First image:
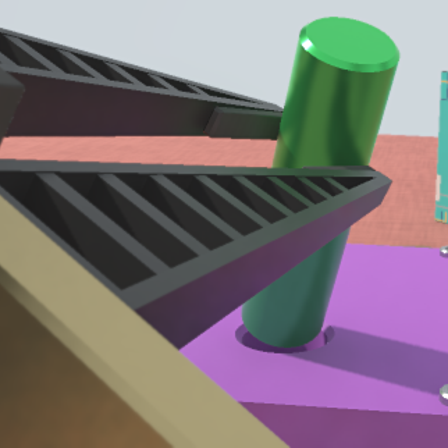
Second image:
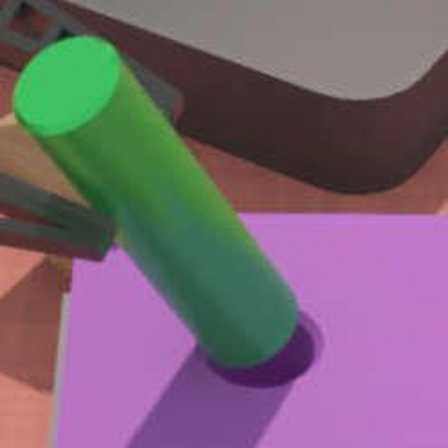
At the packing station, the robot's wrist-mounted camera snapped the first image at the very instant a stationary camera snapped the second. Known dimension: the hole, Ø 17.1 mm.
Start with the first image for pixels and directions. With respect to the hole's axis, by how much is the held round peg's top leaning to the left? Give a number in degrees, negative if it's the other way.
-9
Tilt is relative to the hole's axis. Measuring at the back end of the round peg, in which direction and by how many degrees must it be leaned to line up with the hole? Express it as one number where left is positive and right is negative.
+9°
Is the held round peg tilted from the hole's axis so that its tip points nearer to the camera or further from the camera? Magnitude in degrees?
Further, 26°
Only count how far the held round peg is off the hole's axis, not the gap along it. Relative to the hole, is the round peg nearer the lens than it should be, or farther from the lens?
Nearer
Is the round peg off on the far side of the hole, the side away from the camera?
No
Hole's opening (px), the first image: [285, 332]
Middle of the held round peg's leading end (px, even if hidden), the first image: [281, 318]
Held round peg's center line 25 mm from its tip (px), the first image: [305, 222]
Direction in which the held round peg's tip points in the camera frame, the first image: [-0.23, 0.82, 0.53]
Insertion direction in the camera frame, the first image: [-0.03, 0.99, 0.13]
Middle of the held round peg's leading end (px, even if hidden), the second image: [251, 323]
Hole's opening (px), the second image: [259, 342]
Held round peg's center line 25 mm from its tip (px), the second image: [182, 234]
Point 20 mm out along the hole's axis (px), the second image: [259, 241]
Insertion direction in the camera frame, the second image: [0.03, 0.84, 0.54]
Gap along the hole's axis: 3.5 mm
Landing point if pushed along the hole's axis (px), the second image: [251, 340]
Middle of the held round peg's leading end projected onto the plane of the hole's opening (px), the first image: [281, 334]
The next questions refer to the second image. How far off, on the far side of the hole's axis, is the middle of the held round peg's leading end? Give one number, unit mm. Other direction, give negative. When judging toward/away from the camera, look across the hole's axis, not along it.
+0.5
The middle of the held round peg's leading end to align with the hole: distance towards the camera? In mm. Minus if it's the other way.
+0.5
